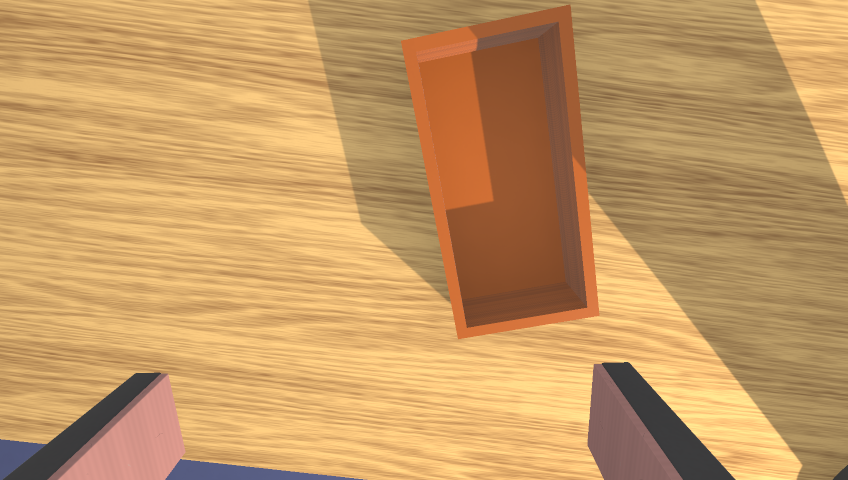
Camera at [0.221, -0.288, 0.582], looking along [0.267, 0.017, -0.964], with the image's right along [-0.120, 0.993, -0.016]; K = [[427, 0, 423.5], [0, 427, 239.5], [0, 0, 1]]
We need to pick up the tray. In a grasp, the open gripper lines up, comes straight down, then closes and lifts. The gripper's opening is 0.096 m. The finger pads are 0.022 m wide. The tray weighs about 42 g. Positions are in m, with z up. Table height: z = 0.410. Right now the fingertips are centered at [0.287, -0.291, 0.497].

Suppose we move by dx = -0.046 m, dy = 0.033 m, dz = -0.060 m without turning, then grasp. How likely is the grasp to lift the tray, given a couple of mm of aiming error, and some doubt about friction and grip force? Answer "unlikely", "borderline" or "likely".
borderline

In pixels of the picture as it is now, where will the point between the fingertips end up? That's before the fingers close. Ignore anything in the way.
[510, 189]

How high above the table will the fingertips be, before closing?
0.027 m

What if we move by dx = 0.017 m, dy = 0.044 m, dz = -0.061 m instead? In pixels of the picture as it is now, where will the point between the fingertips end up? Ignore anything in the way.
[509, 356]
